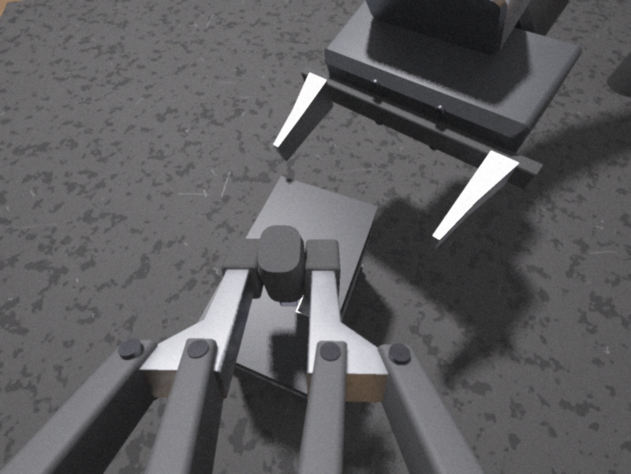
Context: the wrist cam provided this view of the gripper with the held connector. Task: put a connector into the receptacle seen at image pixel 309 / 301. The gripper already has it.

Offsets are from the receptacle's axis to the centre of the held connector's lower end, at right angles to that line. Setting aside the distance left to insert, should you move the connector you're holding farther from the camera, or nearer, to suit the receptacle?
Farther

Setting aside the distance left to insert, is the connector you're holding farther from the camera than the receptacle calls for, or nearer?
Nearer

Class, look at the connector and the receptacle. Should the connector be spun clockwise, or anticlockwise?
clockwise

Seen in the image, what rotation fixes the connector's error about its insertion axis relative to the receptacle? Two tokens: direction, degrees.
clockwise 21

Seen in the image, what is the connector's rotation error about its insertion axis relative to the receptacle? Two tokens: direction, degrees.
anticlockwise 21

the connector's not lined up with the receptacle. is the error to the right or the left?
to the left
